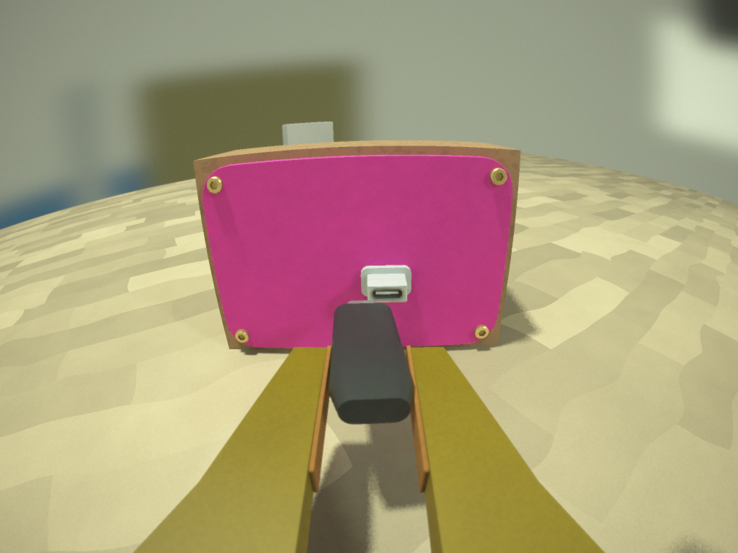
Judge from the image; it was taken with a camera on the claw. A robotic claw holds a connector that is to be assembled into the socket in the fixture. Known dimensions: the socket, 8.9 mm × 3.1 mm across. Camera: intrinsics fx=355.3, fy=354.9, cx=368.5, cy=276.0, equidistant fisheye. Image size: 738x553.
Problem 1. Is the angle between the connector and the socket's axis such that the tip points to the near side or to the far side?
far side

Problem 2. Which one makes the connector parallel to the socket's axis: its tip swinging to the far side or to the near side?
near side

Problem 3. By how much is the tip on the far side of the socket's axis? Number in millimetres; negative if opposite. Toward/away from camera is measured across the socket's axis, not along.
+0.2
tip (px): (361, 304)
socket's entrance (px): (387, 294)
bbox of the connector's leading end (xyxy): [347, 299, 376, 308]
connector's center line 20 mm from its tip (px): (365, 337)
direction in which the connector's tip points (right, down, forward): [-0.06, -0.30, 0.95]
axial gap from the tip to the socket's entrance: 5.3 mm
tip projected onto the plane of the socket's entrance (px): (362, 295)
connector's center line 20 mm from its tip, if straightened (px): (360, 346)
